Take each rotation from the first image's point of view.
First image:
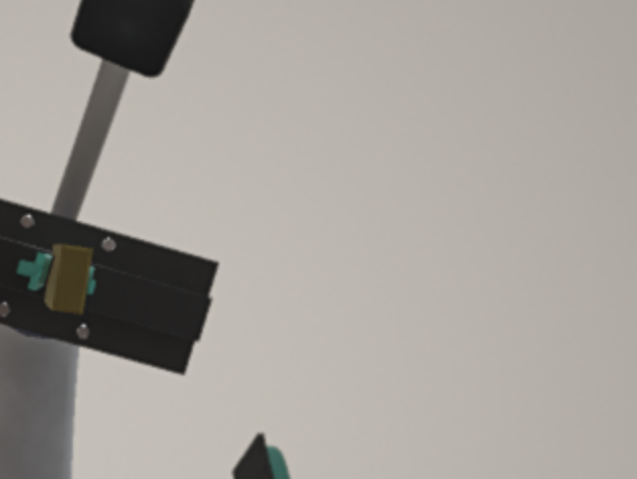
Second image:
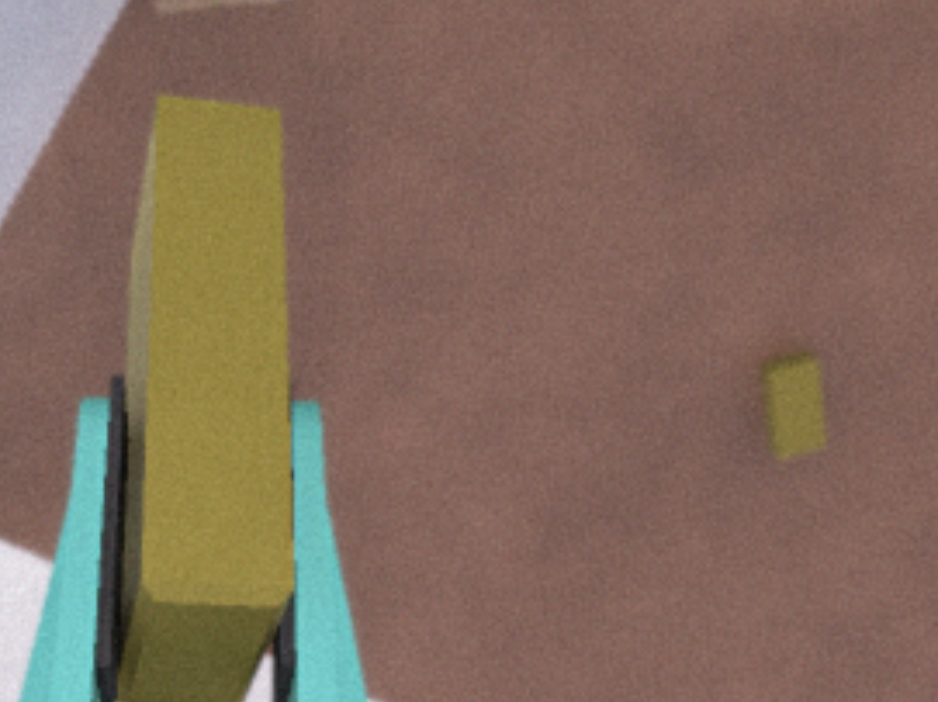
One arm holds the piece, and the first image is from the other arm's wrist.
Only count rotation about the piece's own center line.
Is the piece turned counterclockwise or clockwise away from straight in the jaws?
Counterclockwise
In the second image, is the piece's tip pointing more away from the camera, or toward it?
Away
